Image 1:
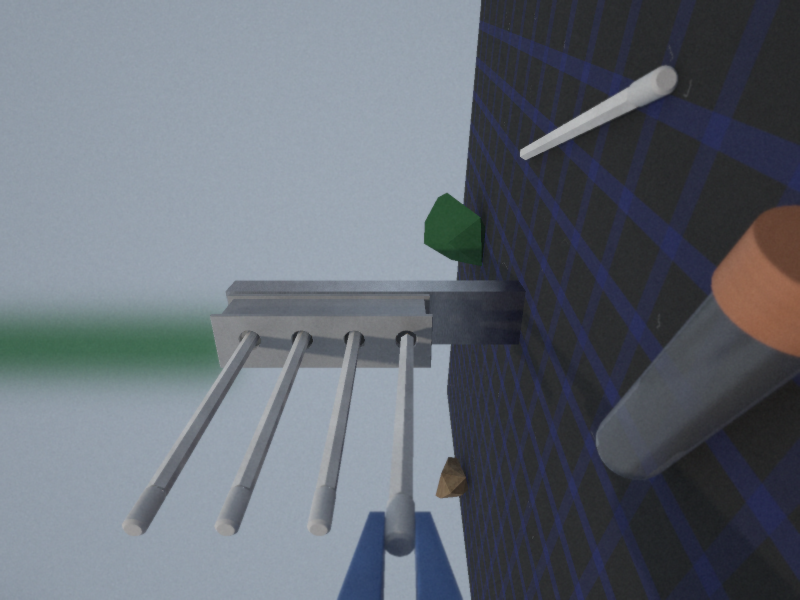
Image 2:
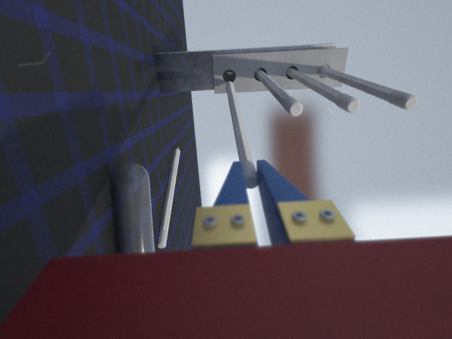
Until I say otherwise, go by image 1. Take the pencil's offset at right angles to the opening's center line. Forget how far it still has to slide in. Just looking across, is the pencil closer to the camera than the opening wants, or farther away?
closer
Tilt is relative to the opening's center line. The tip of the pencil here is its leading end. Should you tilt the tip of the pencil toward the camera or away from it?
toward
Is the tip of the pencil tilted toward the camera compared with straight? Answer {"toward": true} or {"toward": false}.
{"toward": false}
